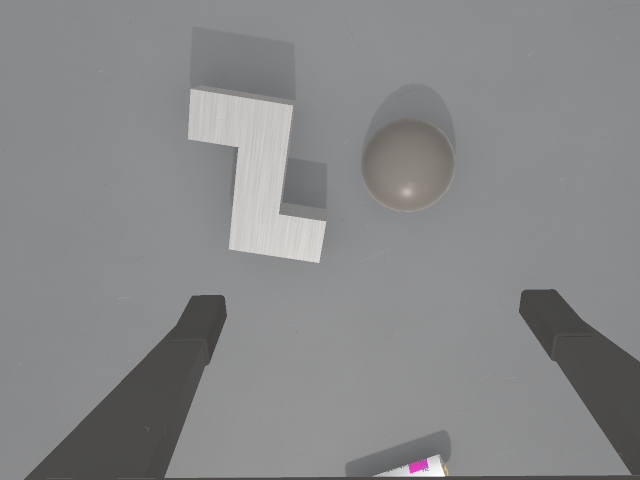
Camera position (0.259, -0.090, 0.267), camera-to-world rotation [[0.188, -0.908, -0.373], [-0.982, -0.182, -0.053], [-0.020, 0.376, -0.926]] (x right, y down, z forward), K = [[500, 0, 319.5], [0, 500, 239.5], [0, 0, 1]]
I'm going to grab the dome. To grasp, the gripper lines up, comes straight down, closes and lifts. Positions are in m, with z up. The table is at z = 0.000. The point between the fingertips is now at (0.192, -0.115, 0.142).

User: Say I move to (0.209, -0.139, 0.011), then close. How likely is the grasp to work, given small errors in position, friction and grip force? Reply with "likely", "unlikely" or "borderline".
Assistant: borderline

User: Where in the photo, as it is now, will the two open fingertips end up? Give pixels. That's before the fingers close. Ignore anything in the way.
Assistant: (325, 160) and (486, 156)

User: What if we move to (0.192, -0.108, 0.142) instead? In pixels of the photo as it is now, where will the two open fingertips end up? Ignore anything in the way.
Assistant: (200, 301) and (494, 296)

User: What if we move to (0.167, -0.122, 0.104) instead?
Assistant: (255, 315) and (477, 311)
